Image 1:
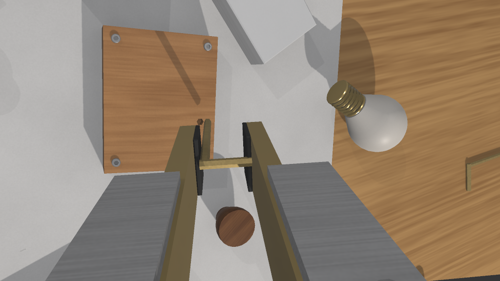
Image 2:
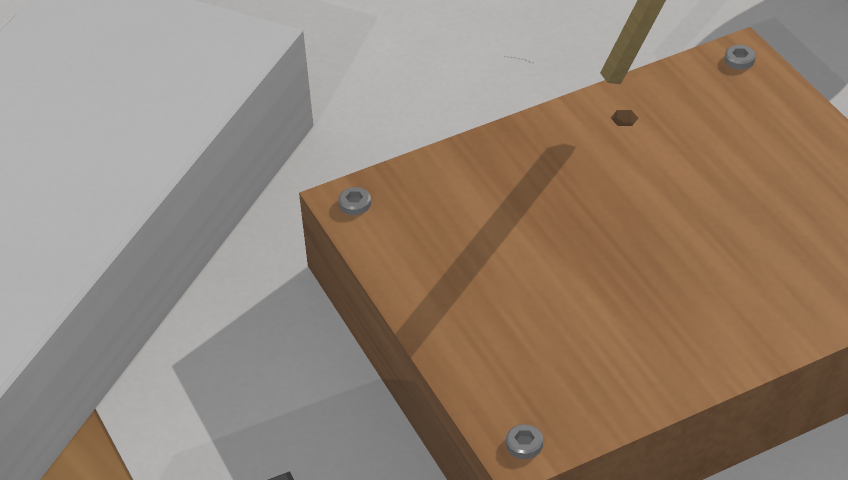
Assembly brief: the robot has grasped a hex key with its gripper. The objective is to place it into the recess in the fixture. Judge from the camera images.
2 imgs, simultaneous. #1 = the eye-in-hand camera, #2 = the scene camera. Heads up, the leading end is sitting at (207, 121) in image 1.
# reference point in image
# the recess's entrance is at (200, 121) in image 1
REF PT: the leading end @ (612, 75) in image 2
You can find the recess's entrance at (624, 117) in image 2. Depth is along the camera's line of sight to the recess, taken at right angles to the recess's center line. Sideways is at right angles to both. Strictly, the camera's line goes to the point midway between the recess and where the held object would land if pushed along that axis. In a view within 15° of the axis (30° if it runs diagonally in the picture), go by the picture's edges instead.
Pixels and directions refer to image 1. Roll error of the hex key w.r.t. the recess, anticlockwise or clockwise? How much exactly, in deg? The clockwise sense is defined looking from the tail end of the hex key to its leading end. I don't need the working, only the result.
7 deg anticlockwise
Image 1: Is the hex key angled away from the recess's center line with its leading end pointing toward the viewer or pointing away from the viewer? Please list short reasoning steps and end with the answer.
Leading end at (207, 121)
50 mm back along its center line: (205, 153)
If it were straight, that would be at (244, 136)
The difference has a component of 27.4 px toward the viewer
At about 2.35 px/mm, that's 27.4 / 2.35 = 11.7 mm
Its tail end leans asin(11.7 / 50) = 14° that way, so its leading end points away from the viewer
Answer: away
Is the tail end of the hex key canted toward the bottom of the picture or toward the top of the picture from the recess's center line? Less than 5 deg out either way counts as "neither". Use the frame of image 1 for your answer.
down
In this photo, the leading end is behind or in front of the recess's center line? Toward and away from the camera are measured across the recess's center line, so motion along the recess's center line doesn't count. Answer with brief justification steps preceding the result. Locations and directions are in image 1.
Image 1: leading end at (207, 121), recess at (200, 121)
Image 2: leading end at (612, 75), recess at (624, 117)
Let g be the gap along the axis, d the offset away from image 1's camera, and s the offset downward in image 1
s ≈ -1.6 mm
In image 1 it looks 3.5 mm out along the axis: 0.3 g + 0.95 d + 0.01 s = 3.5
In image 2 it looks 5.6 mm out along the axis: 0.75 g + 0.64 d + 0.14 s = 5.6
Solving: g = 6.3 mm, d = 1.7 mm
Answer: behind
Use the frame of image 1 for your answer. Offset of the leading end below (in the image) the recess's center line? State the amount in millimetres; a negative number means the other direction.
-1.6
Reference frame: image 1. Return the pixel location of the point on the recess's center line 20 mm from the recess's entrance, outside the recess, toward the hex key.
(211, 126)
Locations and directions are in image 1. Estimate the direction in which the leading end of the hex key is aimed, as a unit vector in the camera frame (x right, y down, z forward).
[-0.09, -0.29, 0.95]
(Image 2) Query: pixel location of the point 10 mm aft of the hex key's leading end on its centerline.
(636, 28)
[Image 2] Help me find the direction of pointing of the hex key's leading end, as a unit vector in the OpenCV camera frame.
[-0.23, 0.52, 0.82]
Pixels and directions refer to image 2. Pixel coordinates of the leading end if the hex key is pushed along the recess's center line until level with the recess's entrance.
(610, 110)
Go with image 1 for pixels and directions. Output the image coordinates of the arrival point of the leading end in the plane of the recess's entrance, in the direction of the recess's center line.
(204, 120)
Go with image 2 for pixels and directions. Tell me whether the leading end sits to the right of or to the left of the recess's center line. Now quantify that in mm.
2.0 mm left
